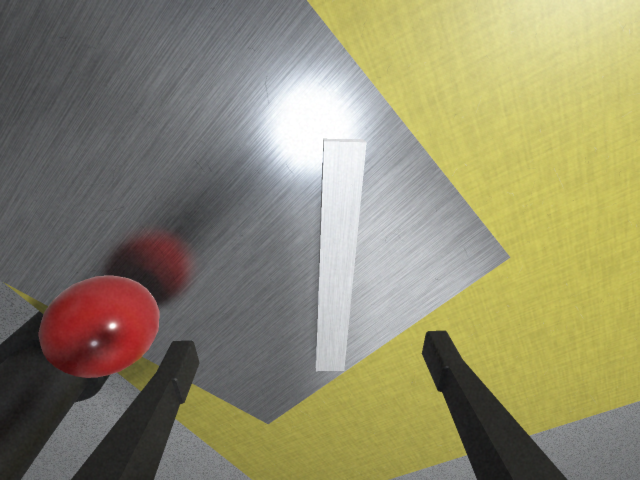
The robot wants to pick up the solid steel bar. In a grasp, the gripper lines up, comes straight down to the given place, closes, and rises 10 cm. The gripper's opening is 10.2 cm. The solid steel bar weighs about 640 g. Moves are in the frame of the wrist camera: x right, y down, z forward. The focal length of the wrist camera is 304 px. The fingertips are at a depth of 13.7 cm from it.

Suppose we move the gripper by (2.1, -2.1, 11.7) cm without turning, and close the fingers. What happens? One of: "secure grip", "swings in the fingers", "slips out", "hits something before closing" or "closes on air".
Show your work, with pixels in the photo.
Open fingertips: (279, 275) and (401, 271)
Their height above the table: 0.8 cm
Way in: clear.
The fingers overlap it by 0.5 cm from their tips.
Width at the pads: 2.8 cm
Once gripped, the pads press on it head-on.
Weight: about 640 g
Center of mass: (335, 274), 0.2 cm horizontally from the middle of where it's gripped
The pads can hold that.
Answer: secure grip

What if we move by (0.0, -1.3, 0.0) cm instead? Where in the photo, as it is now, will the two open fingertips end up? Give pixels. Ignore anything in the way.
(197, 322) and (423, 314)

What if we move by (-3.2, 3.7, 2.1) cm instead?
(152, 408) and (349, 399)

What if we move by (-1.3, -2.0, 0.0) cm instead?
(168, 306) and (395, 298)

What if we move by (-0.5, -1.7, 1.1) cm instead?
(196, 307) and (405, 299)

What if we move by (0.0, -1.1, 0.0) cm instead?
(197, 326) and (423, 317)

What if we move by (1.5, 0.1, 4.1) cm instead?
(252, 327) and (425, 320)

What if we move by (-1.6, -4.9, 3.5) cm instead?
(194, 242) and (374, 237)

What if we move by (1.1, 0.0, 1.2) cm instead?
(230, 342) and (437, 334)
